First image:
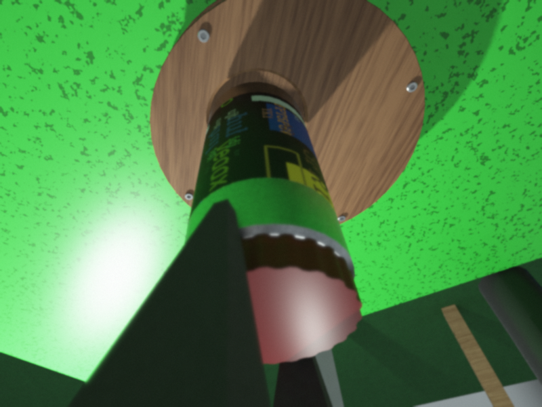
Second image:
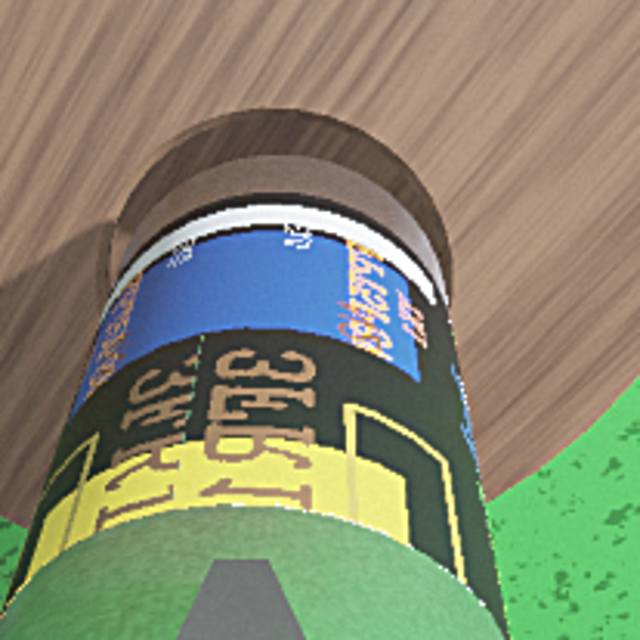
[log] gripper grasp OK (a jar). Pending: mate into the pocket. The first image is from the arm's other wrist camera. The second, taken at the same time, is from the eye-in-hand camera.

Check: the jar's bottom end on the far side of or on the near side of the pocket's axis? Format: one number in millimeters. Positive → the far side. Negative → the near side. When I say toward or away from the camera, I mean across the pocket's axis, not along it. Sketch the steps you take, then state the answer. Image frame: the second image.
The second image: leading end at (278, 321), pocket at (272, 296)
The first image: leading end at (256, 128), pocket at (257, 121)
Let g be the gap along the axis, d the offset away from the second image's camera, and s the offset to the right in the second image
s ≈ 1.4 mm
In the second image it looks 4.2 mm out along the axis: 0.43 g + 0.9 d - 0.01 s = 4.2
In the first image it looks 4.3 mm out along the axis: 0.42 g - 0.87 d + 0.25 s = 4.3
Solving: g = 9.6 mm, d = 0.1 mm
Answer: +0.1

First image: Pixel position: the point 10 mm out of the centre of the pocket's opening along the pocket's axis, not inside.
(258, 128)

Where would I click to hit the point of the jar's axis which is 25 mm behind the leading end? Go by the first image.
(257, 148)

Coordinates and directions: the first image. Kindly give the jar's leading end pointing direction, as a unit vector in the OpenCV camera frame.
[-0.06, -0.65, 0.76]

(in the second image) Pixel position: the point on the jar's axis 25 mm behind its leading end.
(273, 390)

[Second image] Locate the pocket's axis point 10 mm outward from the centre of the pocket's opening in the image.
(270, 321)

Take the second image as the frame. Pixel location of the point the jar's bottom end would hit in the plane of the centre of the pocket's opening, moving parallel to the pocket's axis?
(279, 297)

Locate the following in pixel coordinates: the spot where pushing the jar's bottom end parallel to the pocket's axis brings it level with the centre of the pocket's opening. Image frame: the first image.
(255, 122)

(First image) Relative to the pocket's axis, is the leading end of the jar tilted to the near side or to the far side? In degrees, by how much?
0 deg
